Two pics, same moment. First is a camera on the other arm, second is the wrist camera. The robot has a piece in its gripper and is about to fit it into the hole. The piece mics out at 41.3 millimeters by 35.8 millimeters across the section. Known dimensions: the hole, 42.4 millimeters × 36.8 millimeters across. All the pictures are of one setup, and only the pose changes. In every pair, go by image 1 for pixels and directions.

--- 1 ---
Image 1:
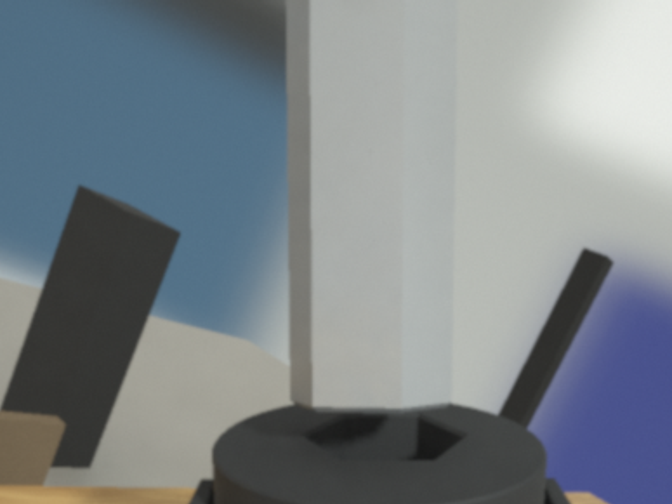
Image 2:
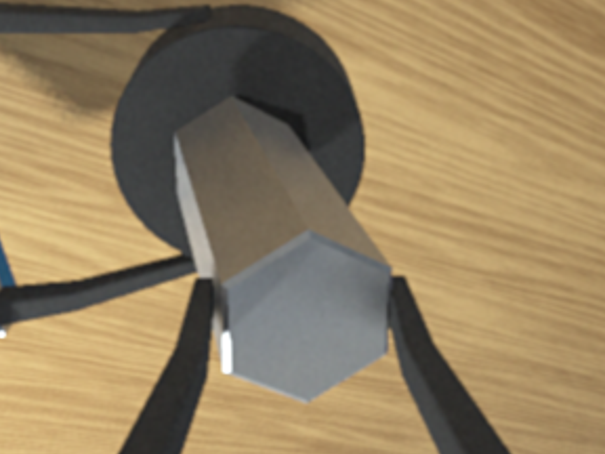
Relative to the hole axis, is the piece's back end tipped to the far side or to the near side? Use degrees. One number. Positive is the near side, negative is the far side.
-11

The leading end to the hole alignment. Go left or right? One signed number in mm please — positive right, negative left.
4

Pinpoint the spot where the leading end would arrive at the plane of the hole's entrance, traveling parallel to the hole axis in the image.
(368, 441)

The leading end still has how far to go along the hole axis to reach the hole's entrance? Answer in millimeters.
10 mm

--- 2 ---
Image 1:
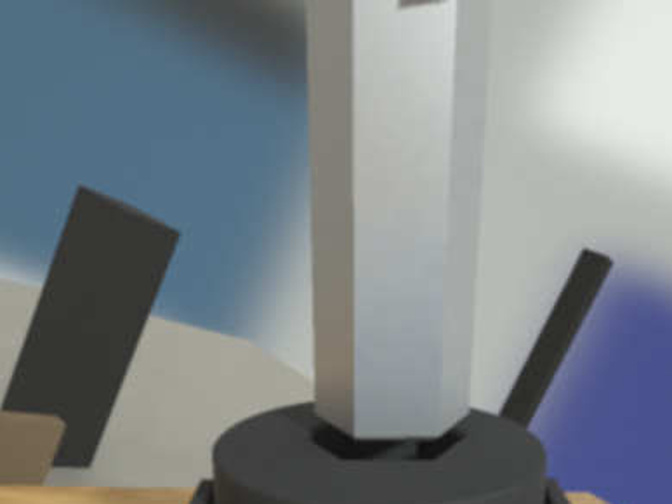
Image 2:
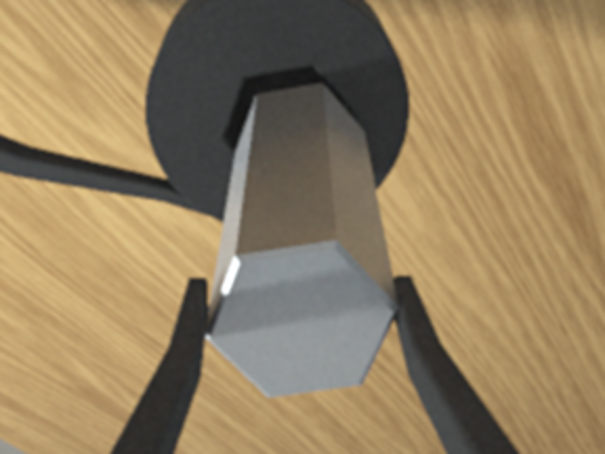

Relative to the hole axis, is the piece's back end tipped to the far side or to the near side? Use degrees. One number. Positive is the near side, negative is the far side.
2

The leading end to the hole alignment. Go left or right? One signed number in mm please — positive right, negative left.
-2

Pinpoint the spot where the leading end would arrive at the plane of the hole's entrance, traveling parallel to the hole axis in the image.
(391, 429)

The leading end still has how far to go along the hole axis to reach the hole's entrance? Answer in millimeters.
4 mm

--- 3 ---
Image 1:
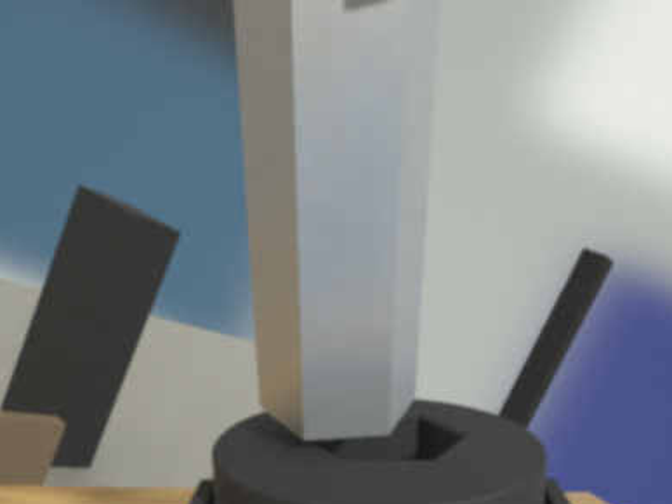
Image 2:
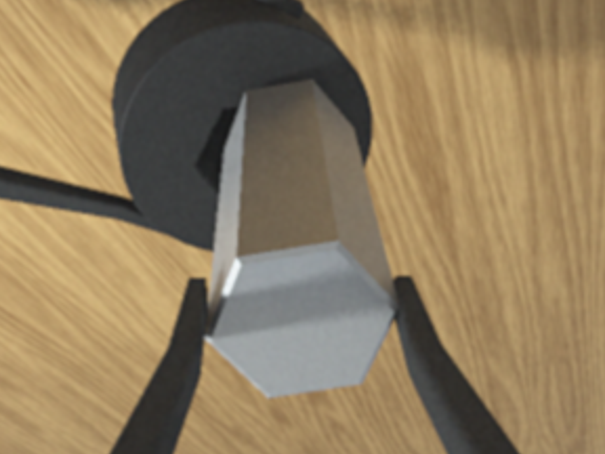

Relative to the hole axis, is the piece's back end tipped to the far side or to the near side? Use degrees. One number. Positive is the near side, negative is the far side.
13

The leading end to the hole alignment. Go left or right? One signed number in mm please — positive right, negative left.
12

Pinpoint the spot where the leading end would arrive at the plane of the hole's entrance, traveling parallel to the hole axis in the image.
(338, 431)

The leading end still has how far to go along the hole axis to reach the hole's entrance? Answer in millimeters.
7 mm

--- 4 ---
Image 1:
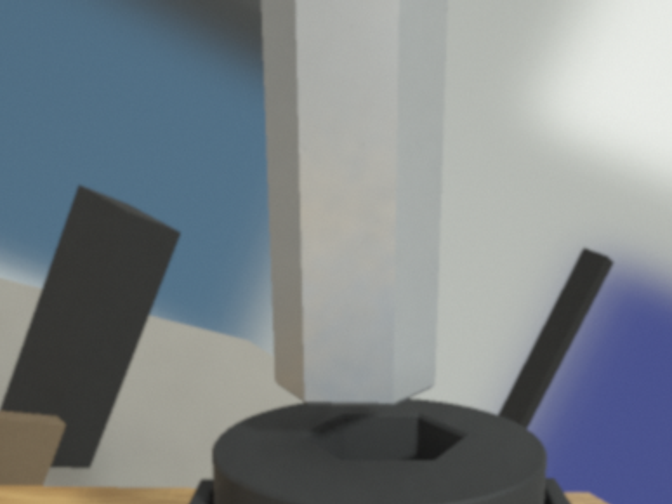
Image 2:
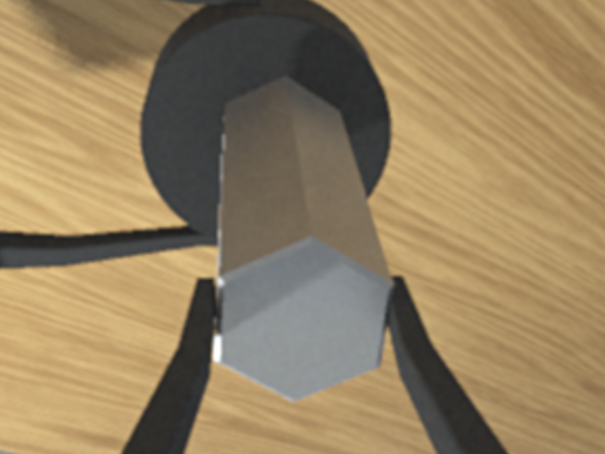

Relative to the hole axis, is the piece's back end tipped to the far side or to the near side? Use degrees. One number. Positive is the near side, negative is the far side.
0

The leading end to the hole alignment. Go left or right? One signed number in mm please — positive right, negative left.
8

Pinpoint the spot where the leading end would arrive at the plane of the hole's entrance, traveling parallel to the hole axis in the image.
(354, 435)

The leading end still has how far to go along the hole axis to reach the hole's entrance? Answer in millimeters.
13 mm
